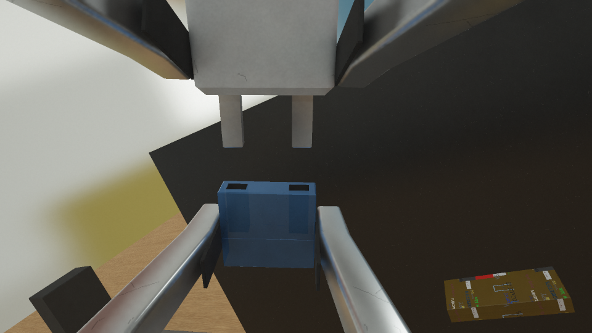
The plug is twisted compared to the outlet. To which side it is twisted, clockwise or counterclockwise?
Counterclockwise
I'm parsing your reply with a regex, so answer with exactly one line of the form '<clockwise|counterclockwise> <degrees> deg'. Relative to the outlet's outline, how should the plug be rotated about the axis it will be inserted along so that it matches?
clockwise 2 deg
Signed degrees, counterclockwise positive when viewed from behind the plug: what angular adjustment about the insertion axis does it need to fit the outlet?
-2
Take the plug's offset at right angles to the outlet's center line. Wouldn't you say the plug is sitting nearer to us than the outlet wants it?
Yes
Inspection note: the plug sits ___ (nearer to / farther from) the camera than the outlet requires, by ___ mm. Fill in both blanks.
Nearer to, 4.0 mm
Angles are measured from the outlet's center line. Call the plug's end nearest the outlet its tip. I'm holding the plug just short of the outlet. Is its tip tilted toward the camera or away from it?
Away from the camera.
